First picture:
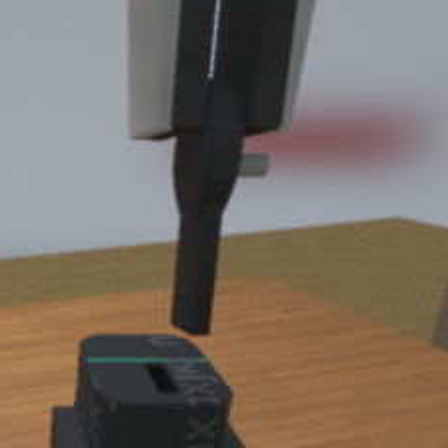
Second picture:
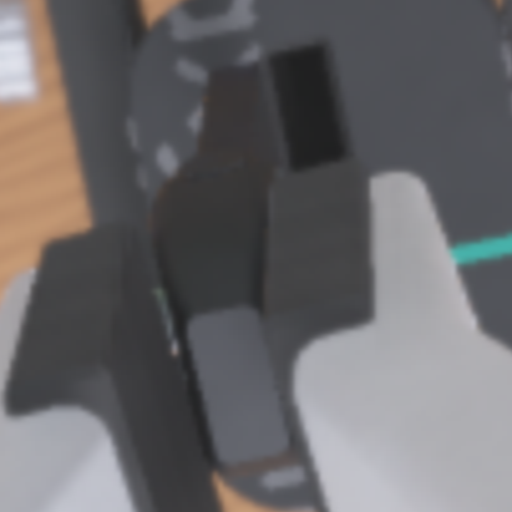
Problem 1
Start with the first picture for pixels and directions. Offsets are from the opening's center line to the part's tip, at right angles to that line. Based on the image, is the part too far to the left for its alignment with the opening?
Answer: No

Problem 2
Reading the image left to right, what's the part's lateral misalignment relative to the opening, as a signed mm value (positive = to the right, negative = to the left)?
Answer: +3.3 mm

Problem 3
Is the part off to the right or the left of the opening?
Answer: It's off to the right.

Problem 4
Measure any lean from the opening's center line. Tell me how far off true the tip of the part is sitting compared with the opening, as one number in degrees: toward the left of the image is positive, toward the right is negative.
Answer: -4°

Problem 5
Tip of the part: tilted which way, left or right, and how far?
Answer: 4° to the right

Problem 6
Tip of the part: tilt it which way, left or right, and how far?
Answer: 4° to the left

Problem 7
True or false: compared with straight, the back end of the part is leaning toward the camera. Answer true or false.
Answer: false

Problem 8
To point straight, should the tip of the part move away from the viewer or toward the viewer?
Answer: away
